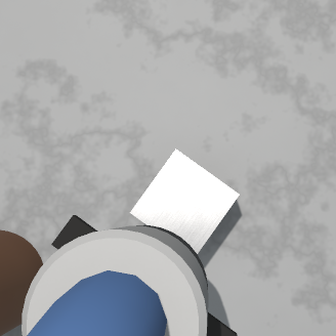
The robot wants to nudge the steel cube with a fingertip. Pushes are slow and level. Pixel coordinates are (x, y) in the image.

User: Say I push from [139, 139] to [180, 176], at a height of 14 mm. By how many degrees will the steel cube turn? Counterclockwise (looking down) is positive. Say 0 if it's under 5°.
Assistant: -12
